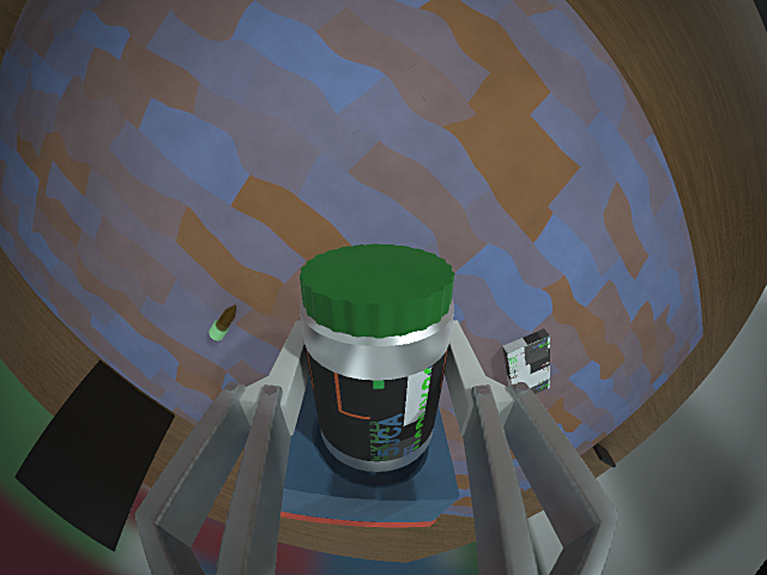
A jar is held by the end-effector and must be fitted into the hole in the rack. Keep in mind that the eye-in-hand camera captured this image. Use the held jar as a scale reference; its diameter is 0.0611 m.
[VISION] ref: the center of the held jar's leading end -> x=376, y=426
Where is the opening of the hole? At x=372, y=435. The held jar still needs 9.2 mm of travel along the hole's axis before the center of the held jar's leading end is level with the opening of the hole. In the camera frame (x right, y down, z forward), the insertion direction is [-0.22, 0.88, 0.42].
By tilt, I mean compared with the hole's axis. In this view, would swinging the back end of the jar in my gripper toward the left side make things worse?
Yes
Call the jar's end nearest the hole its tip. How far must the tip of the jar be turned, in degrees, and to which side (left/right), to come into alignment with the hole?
13 degrees, left
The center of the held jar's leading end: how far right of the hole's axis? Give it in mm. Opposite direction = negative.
0.6
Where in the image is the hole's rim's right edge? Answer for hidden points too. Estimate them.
x=424, y=453
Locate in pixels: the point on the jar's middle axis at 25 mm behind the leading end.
x=376, y=397
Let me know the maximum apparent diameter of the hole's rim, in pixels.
112
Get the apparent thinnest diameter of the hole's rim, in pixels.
86
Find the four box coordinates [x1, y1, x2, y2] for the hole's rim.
[315, 395, 425, 484]
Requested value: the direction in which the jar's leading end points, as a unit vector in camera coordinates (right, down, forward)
[0.00, 0.91, 0.41]
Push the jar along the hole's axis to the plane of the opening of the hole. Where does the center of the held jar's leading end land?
x=373, y=435
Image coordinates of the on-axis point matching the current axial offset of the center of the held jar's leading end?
x=375, y=426
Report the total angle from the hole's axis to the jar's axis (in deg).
13
